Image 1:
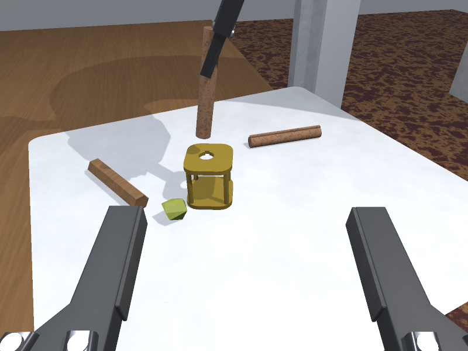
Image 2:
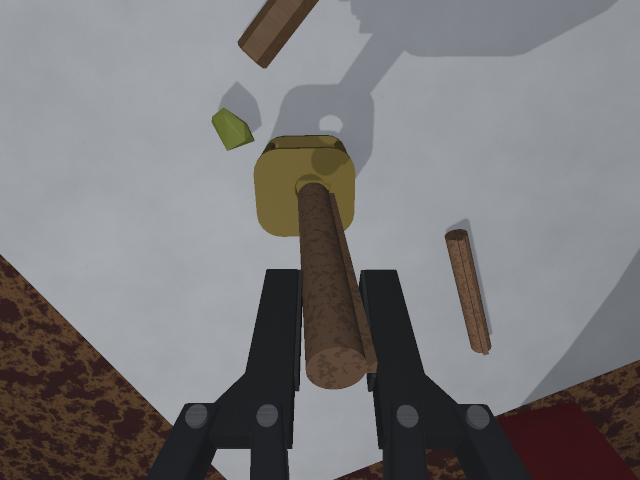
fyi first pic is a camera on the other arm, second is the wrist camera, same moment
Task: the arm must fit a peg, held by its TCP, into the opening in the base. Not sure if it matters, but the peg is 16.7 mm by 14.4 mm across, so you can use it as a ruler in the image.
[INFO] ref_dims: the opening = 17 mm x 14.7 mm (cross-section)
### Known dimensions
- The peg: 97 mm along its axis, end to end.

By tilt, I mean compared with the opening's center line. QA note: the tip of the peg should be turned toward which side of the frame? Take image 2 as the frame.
Right

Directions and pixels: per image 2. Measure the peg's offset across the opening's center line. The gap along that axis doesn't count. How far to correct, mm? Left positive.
1.4 mm

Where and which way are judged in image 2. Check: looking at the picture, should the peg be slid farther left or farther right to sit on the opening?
Farther left

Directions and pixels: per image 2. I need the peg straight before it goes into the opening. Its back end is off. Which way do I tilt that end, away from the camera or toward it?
Toward the camera.

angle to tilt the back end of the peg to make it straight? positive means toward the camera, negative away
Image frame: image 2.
+7°

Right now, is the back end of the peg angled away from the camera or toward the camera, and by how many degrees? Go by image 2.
Away from the camera, 7 degrees

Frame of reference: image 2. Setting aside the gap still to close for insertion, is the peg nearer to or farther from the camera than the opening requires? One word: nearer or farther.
nearer
